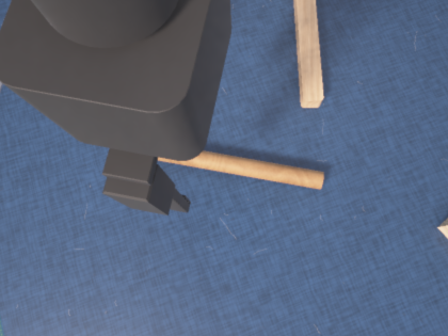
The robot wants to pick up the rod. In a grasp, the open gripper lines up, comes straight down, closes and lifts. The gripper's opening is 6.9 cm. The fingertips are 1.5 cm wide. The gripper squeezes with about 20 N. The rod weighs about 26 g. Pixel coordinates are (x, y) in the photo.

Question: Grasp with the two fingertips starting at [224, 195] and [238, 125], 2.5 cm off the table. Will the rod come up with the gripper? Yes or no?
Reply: No
